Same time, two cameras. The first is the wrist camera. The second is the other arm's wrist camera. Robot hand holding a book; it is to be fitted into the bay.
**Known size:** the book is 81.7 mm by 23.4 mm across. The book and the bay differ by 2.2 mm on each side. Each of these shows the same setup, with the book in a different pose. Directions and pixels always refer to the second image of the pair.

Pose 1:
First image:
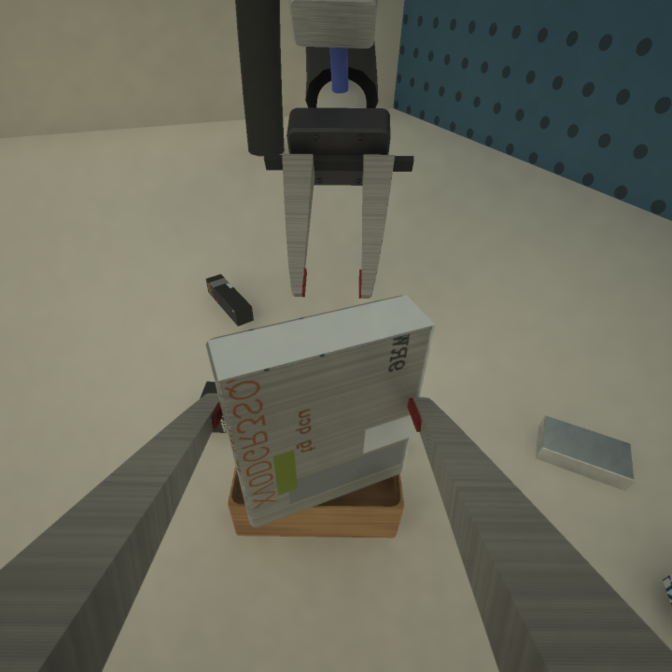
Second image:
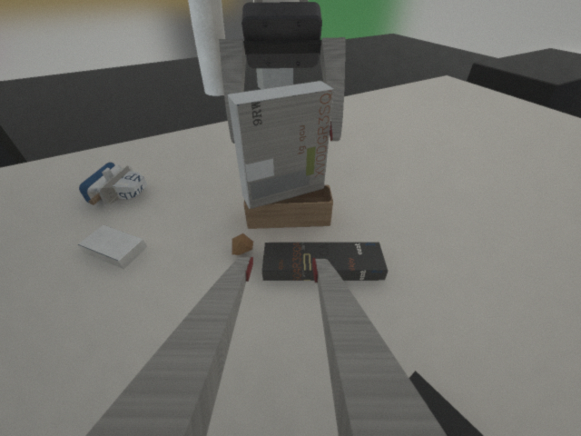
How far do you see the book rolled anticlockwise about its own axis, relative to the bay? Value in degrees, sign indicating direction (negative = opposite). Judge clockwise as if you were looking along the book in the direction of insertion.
22

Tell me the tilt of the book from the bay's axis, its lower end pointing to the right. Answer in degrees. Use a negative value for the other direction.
-1

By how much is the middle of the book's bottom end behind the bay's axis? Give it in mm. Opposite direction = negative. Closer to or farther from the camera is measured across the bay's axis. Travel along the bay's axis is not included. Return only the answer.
1.3

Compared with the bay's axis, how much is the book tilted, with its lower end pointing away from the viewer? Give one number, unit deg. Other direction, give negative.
1
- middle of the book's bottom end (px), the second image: [284, 191]
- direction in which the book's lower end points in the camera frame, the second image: [-0.01, 0.73, 0.68]
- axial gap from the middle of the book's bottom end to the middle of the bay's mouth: 2.8 mm

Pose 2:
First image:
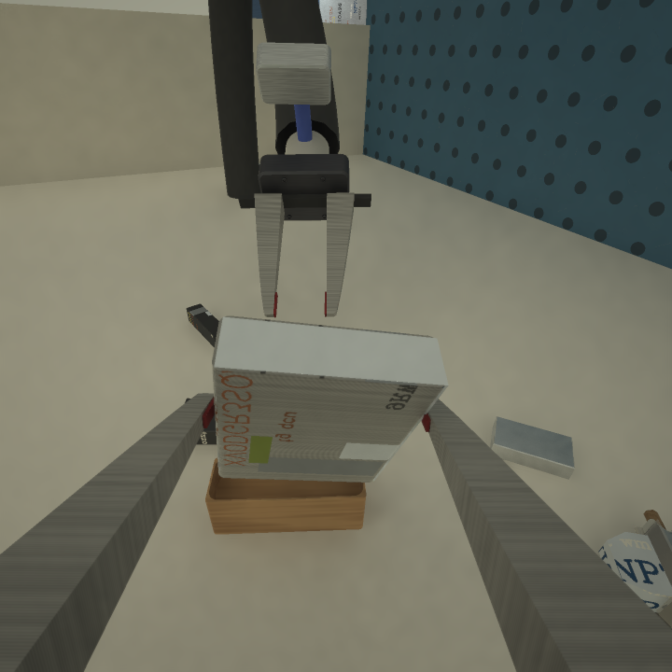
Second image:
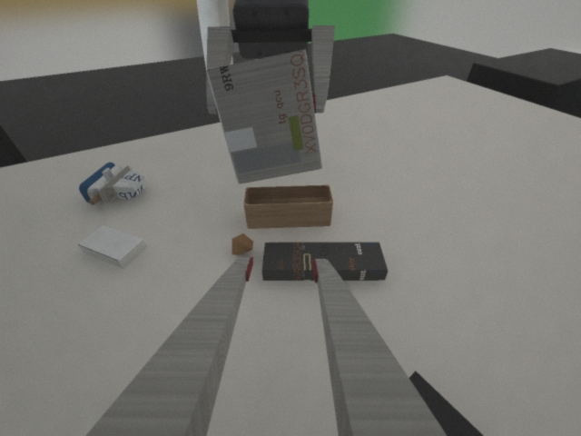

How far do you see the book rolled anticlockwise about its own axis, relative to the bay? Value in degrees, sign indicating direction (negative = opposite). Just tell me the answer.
1

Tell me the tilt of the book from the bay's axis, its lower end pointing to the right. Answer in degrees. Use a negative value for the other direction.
9

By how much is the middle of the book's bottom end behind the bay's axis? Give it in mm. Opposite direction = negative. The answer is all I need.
5.6

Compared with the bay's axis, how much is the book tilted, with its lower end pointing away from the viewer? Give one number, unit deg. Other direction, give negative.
-17
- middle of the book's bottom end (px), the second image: [280, 173]
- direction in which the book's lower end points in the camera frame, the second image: [0.18, 0.89, 0.43]
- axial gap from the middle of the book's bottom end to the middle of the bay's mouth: 22.5 mm

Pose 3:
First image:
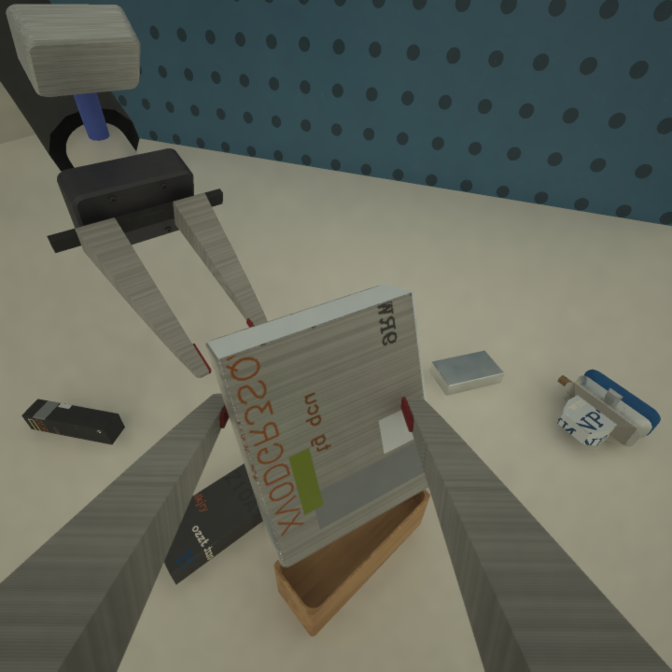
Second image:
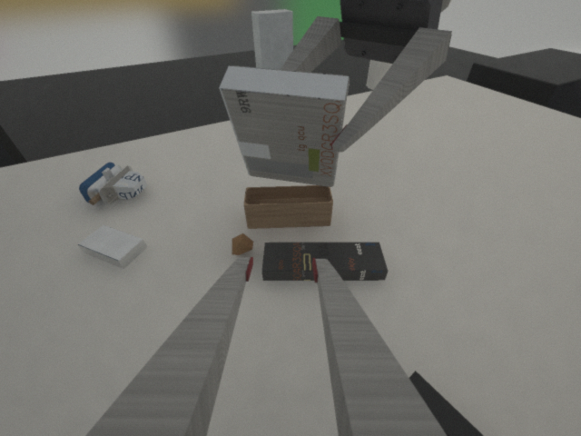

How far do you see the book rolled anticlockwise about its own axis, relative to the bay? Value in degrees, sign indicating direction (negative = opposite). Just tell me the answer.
-14

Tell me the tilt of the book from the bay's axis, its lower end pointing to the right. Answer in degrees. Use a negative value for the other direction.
3

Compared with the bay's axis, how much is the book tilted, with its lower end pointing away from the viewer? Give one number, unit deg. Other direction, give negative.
22
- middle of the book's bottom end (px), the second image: [292, 171]
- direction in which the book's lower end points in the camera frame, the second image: [0.05, 0.44, 0.90]
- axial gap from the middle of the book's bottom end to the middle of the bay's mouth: 27.7 mm
